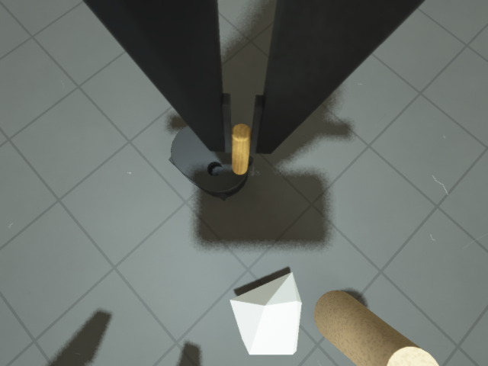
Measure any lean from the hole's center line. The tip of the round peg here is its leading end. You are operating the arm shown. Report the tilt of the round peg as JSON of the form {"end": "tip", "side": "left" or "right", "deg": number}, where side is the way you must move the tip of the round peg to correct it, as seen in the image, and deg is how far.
{"end": "tip", "side": "right", "deg": 3}
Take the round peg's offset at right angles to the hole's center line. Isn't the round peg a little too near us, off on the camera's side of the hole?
Yes
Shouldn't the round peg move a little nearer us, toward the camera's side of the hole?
No
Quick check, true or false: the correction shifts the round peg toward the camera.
False
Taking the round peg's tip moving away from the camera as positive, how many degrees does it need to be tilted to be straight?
7°
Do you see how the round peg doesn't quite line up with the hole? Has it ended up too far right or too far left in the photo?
It's ended up too far right.
